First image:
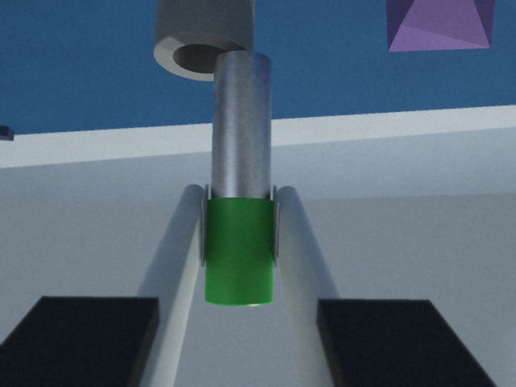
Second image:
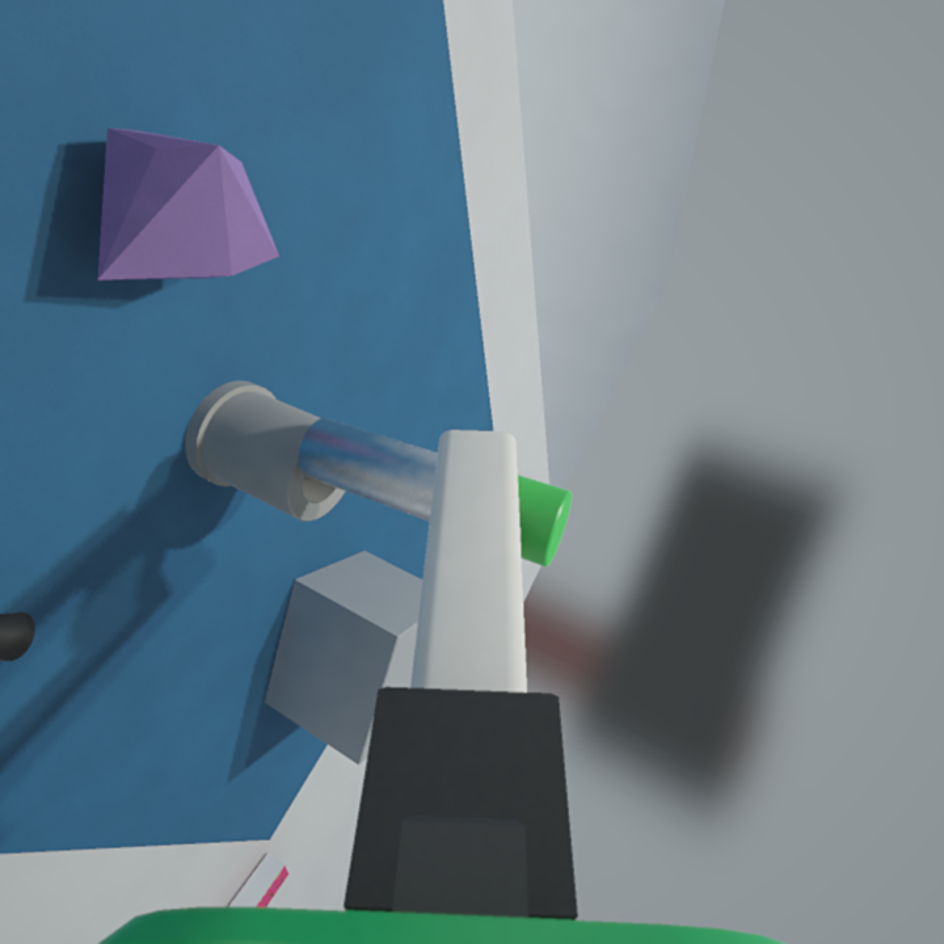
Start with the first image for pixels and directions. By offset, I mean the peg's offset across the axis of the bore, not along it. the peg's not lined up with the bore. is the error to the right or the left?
to the right
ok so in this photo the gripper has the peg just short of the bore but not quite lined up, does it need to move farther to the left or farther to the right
farther to the left
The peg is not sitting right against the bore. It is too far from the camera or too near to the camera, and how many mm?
Too near to the camera, by 2 mm.
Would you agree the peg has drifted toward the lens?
Yes
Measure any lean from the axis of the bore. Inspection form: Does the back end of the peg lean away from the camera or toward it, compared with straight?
The back end leans 5° away from the camera.
